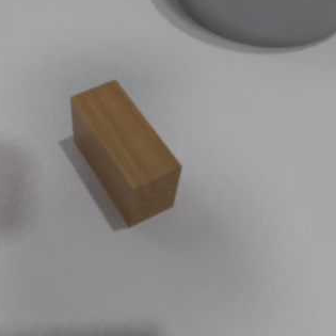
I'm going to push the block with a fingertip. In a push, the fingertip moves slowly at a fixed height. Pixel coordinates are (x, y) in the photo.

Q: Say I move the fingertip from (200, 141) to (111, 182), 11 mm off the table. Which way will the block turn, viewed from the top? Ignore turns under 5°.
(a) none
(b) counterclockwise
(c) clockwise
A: c
